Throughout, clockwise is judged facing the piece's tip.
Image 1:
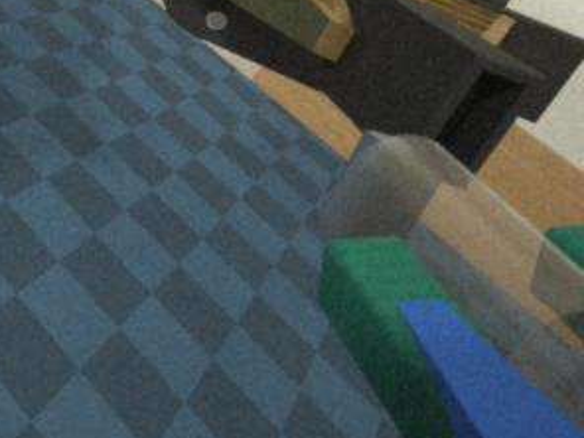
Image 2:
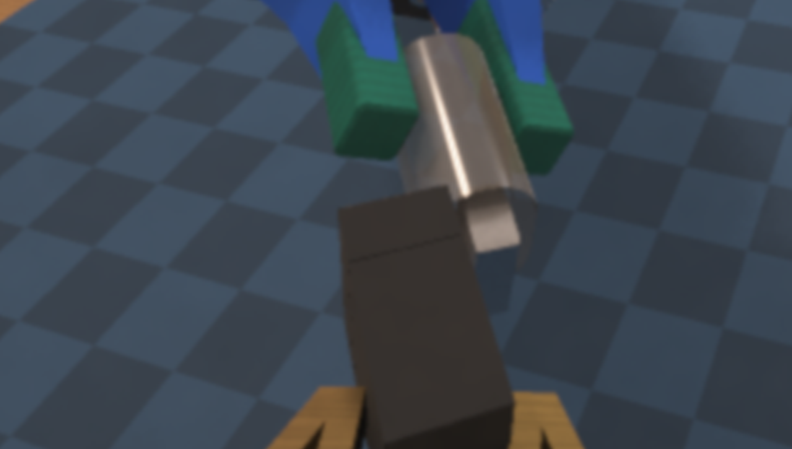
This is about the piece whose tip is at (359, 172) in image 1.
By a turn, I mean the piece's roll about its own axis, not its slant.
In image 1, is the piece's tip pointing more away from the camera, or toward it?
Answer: away

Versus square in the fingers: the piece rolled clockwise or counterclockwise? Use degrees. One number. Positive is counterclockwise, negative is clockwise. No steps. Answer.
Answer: 20
